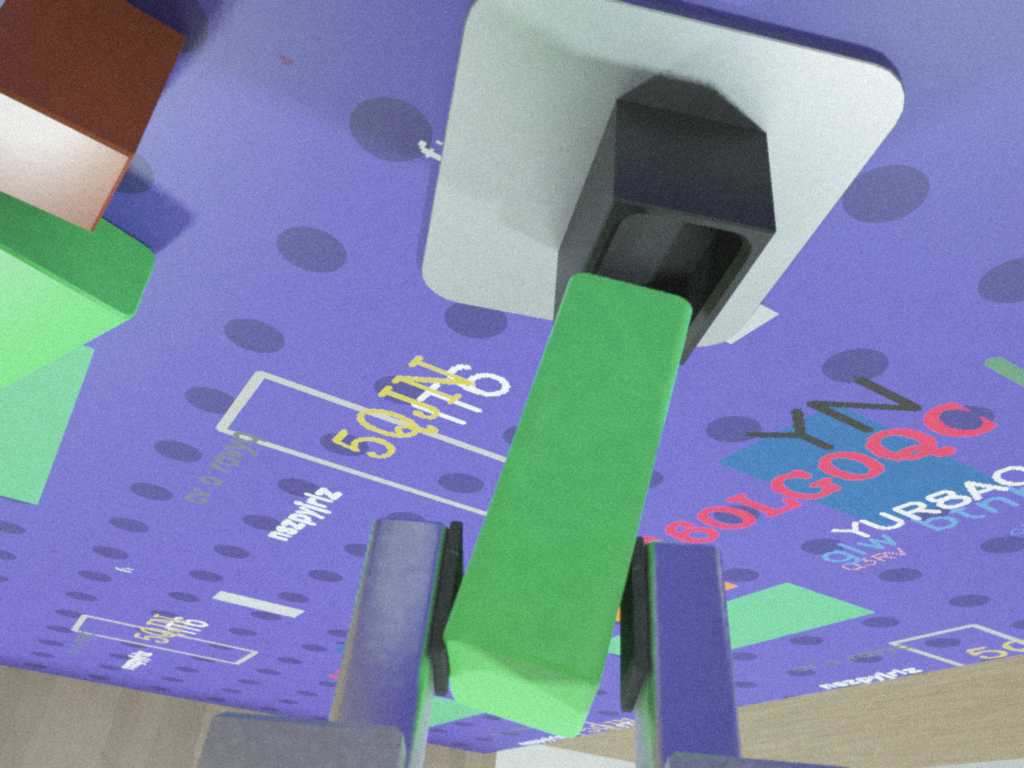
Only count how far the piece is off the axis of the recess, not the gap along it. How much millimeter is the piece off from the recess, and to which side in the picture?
5.7 mm to the left

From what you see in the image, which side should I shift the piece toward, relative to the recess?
The right

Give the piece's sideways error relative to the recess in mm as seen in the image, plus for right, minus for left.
-5.7 mm

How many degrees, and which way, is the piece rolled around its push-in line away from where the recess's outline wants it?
10.4° counterclockwise.

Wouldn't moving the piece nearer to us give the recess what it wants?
No

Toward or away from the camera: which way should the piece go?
Away from the camera

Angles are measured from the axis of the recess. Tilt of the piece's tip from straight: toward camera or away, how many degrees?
Away, 3.4°

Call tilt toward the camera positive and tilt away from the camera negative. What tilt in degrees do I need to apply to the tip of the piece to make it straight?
+3.4°

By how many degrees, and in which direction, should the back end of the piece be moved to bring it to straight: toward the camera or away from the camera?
3.4°, away from the camera

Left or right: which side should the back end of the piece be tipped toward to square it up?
Right

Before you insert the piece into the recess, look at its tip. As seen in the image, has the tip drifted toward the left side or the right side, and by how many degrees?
The right side, 12.1 degrees

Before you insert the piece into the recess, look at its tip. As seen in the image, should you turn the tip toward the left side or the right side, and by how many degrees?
The left side, 12.1 degrees
